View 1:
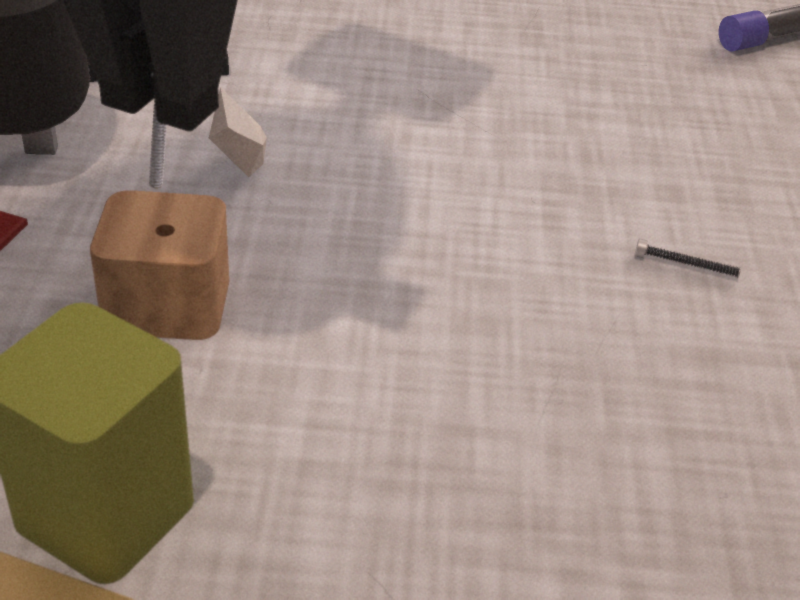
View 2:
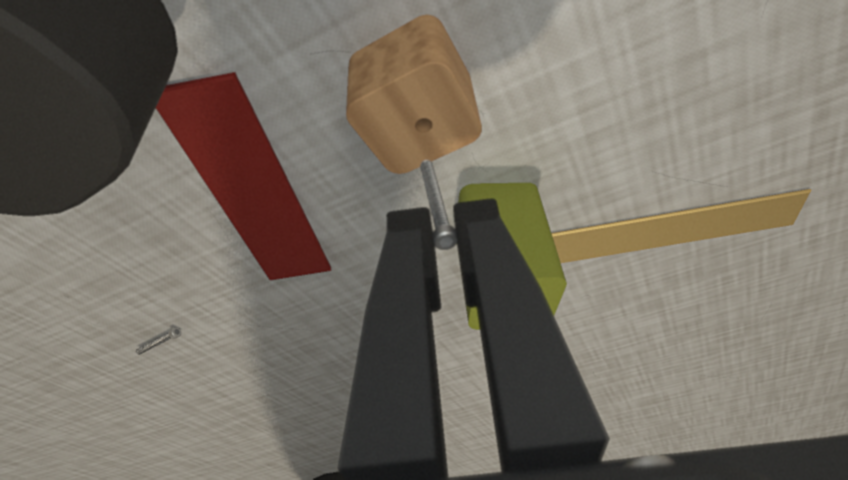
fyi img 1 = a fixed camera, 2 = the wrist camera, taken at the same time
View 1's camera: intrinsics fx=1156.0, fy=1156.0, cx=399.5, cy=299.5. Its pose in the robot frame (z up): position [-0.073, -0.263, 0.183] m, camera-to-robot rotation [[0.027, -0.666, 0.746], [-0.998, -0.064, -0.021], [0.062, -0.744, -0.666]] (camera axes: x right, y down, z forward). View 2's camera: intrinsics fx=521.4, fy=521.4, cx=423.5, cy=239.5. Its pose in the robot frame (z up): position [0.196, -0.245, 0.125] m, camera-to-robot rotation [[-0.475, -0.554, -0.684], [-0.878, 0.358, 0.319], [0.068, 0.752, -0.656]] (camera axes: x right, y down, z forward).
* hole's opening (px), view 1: (165, 230)
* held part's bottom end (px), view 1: (155, 184)
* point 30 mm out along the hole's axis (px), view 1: (154, 114)
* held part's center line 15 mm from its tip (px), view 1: (159, 123)
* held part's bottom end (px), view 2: (426, 165)
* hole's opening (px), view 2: (423, 125)
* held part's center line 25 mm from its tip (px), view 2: (445, 238)
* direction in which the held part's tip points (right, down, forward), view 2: [-0.14, -0.66, 0.74]
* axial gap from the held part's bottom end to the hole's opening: 13 mm
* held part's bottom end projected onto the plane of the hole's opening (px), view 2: (422, 129)
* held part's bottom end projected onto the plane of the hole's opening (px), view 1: (160, 232)
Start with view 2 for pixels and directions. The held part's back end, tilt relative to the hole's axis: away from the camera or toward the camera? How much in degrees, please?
toward, 6 degrees
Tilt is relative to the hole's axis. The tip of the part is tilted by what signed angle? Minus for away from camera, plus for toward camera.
-6°
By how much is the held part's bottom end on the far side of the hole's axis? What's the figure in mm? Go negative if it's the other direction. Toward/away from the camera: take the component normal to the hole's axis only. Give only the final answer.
1
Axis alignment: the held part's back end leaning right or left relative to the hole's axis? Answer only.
right
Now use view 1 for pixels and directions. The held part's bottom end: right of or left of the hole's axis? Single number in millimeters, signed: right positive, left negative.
-1
